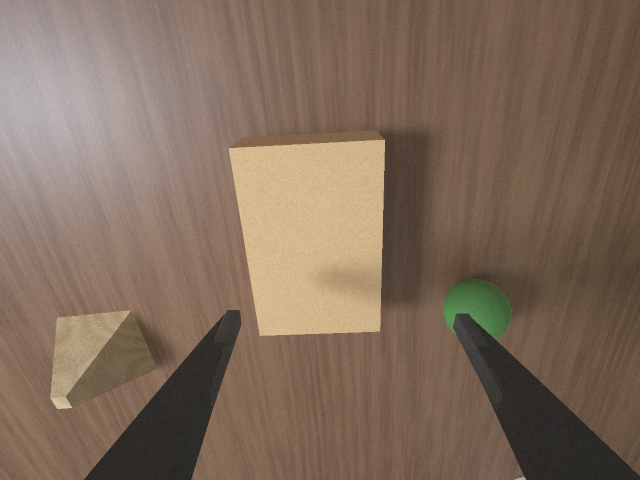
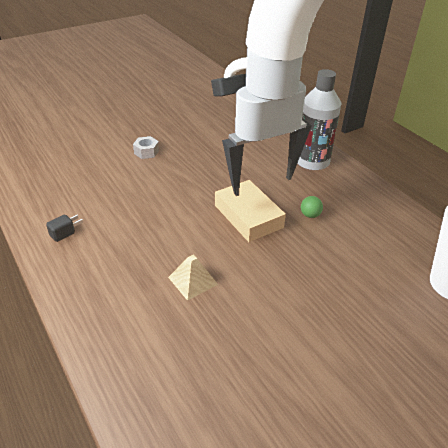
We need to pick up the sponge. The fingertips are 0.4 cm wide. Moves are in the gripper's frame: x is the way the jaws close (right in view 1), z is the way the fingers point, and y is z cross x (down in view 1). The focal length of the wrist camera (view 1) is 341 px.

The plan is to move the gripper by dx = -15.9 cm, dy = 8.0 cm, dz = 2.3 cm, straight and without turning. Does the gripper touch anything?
No.
